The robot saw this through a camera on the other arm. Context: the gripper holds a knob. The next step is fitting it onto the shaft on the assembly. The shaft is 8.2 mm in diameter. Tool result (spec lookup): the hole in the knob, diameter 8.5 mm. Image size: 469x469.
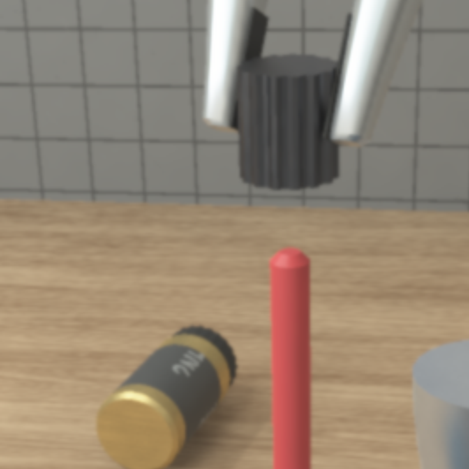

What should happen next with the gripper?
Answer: It's lined up and straight, so guide it straight on.
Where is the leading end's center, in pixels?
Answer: (289, 175)
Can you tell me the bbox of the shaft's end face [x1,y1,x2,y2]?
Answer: [279, 247, 300, 255]
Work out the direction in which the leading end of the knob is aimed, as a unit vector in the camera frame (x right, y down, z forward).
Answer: [0.03, 0.89, 0.46]
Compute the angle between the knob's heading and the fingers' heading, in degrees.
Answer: 27°
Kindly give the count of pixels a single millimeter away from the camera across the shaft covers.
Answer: 1.7
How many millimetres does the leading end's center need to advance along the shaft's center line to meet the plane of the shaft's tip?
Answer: 15.7 mm
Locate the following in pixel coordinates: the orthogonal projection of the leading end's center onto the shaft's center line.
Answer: (289, 175)
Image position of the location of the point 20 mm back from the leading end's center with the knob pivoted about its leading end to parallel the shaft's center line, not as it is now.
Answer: (288, 72)
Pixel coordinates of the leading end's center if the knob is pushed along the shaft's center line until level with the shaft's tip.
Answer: (290, 251)
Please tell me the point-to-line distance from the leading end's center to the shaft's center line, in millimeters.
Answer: 0.0 mm
